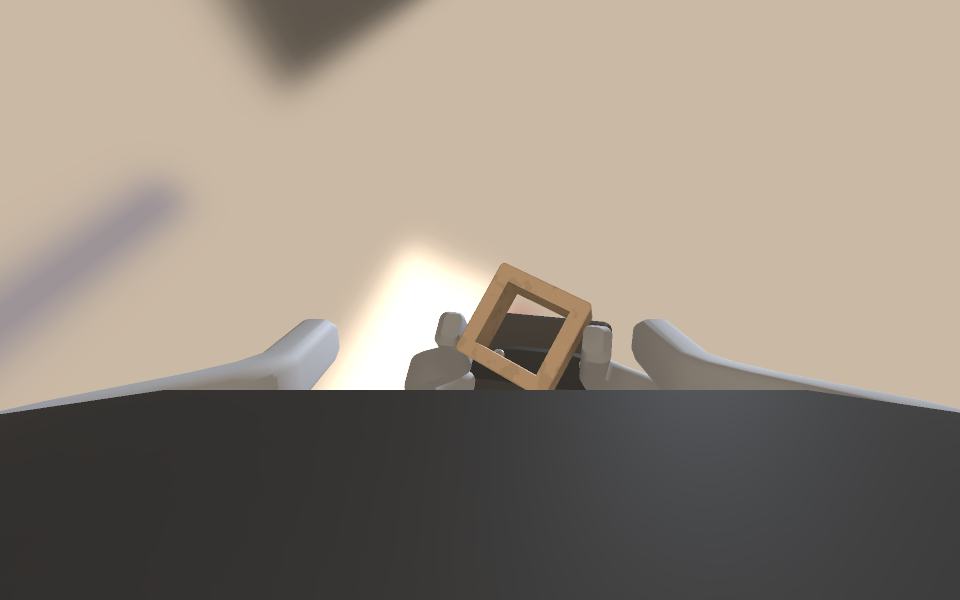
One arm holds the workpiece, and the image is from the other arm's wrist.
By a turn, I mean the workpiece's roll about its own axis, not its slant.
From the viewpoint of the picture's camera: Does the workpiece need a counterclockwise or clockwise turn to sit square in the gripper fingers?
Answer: Counterclockwise
